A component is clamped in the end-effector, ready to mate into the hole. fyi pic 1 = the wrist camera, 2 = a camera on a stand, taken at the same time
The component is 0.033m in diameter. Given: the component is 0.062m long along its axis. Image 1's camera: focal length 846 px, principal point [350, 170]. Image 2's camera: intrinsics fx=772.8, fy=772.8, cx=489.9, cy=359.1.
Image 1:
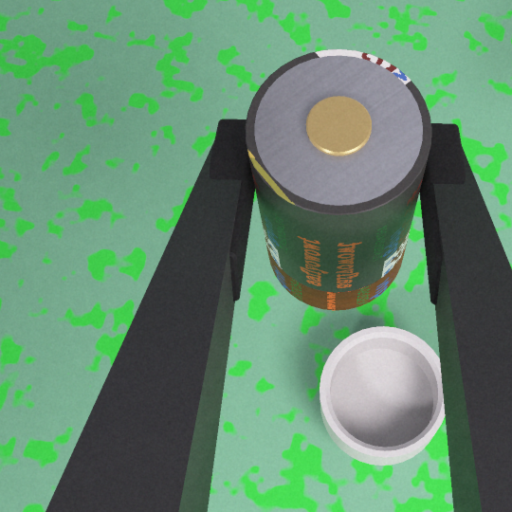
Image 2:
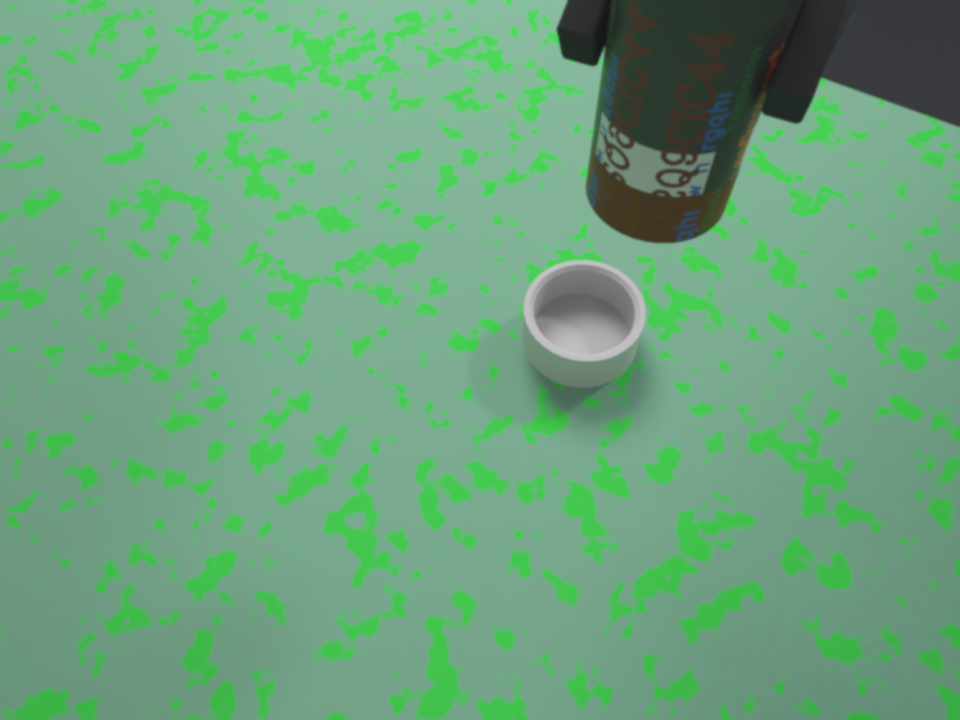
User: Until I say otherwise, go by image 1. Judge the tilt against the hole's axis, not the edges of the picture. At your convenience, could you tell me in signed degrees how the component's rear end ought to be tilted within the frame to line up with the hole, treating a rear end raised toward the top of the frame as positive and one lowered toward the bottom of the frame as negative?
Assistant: +2°
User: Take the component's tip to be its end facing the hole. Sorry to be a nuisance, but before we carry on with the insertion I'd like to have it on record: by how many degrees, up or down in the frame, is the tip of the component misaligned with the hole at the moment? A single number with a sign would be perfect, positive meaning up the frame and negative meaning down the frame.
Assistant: +2°
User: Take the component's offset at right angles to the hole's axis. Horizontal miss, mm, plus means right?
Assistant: -16.1 mm
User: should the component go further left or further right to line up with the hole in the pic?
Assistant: further right
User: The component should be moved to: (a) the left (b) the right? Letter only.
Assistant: b
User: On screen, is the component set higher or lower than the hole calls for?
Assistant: higher
